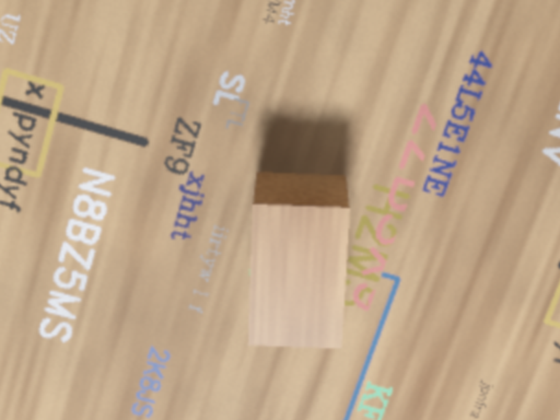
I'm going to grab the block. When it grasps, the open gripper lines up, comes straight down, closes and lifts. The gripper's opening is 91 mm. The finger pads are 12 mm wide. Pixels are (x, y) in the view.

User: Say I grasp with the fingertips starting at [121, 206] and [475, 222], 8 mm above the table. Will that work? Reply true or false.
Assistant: true
